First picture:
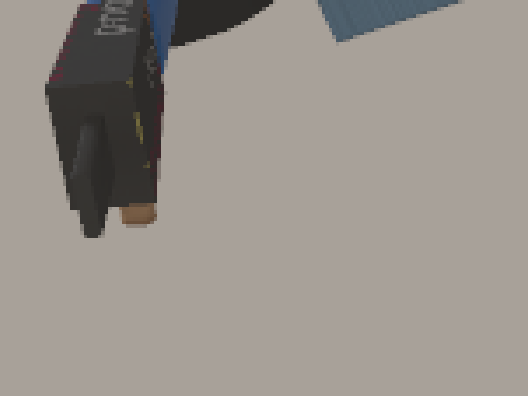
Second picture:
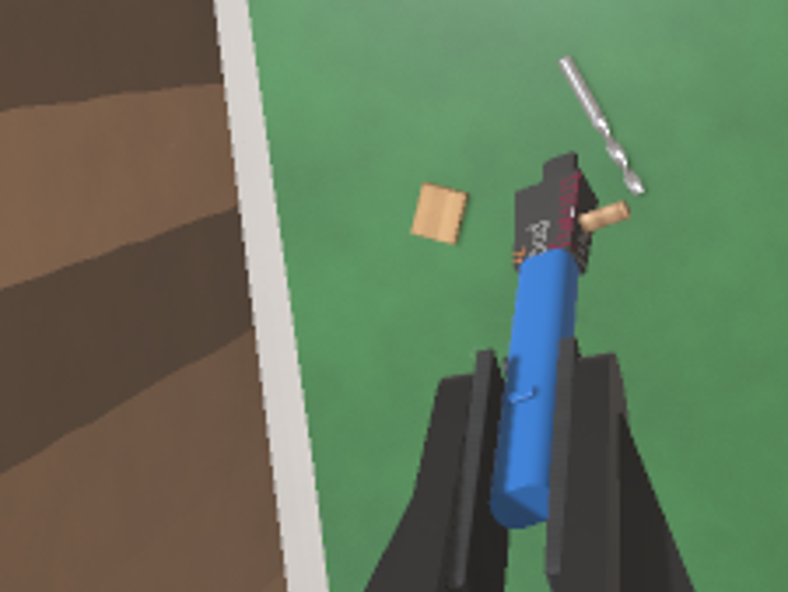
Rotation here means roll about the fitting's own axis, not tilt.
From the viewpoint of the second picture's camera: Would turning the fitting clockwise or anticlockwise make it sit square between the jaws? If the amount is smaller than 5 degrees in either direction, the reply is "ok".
clockwise
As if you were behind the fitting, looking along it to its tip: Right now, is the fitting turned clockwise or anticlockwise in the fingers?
anticlockwise
